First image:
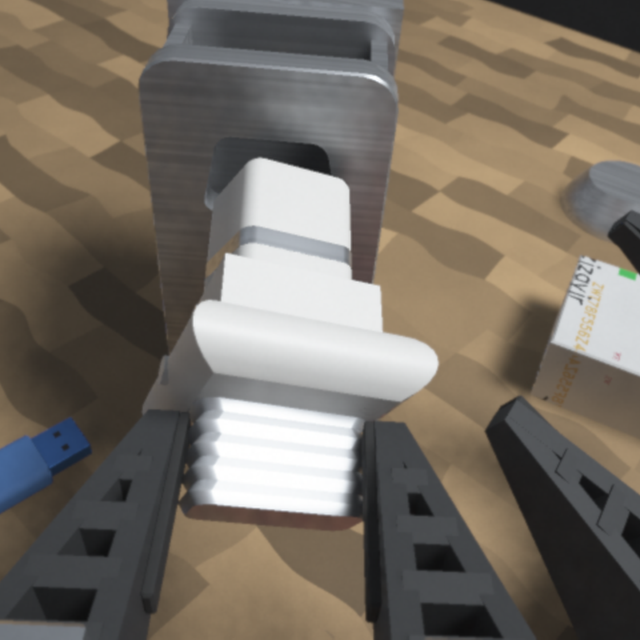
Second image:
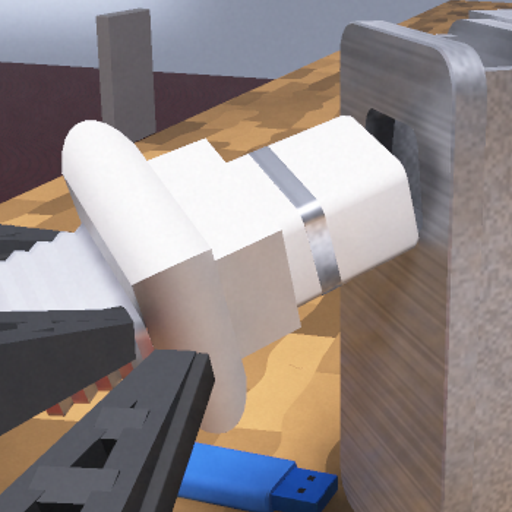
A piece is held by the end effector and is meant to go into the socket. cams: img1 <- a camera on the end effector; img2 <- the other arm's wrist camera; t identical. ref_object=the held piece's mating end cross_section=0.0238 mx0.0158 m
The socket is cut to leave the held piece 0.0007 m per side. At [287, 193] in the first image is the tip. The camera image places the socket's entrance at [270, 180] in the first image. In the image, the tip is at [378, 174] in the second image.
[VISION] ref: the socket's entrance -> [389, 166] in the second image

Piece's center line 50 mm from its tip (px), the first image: [277, 472]
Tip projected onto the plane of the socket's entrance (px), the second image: [398, 172]
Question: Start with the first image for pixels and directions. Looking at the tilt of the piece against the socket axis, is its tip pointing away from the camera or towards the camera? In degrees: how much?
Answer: Towards, 15.9°
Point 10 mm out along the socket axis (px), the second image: [333, 172]
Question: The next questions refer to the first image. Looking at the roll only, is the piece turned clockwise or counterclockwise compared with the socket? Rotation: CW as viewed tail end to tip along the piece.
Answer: Clockwise
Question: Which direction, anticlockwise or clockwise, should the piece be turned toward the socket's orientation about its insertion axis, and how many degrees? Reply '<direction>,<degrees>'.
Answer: anticlockwise,19.4
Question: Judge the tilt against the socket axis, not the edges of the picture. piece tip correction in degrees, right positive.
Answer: 5.9
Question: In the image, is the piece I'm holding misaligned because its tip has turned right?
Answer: No
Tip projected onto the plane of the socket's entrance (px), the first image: [289, 182]
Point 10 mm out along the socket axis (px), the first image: [264, 212]
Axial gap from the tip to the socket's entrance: 4 mm
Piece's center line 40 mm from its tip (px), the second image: [135, 285]
